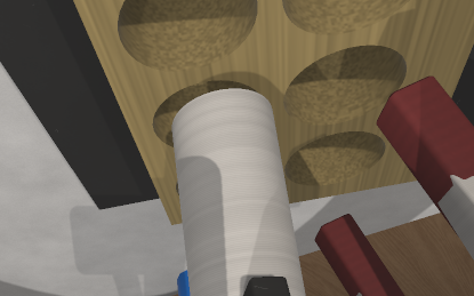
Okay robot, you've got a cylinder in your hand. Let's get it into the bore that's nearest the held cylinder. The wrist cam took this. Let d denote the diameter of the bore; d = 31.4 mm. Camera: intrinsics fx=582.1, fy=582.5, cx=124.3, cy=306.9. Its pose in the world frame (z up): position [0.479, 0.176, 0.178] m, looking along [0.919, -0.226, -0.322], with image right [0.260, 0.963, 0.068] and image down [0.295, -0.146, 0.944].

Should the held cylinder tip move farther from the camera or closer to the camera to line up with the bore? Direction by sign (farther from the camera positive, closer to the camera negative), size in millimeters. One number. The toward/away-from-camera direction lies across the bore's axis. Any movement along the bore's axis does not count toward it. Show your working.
Leading end at [221, 122], bore at [207, 118]
Gap along the axis ≈ 7.9 mm
Pushed straight in, it lands at [218, 97]
Its miss has a component of 18.8 px closer to the camera
Scale that way ≈ 2.26 px/mm
Offset = 18.8 / 2.26 = 8.3 mm
=> 8.3
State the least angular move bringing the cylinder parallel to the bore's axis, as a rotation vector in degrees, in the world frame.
[0, 0, 0]
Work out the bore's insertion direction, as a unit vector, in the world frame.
[0.00, 0.00, -1.00]
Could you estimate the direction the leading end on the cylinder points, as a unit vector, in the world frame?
[0.00, 0.00, -1.00]
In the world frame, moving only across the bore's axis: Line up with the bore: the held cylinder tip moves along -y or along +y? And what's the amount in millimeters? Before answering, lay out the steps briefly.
Move right ≈ -3.5 mm, along [0.04, 1.00, 0.00]
Move farther from the camera ≈ 8.3 mm, along [1.00, -0.04, 0.00]
y: -3.5 × 1.0 + 8.3 × -0.04 = -3.8 mm
=> -y, 3.8 mm
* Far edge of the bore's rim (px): [212, 149]
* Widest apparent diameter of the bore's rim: 113 px
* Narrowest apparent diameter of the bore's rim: 67 px
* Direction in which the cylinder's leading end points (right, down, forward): [-0.07, -0.94, 0.32]
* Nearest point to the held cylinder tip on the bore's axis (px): [211, 142]
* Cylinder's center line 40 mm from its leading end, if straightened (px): [241, 261]
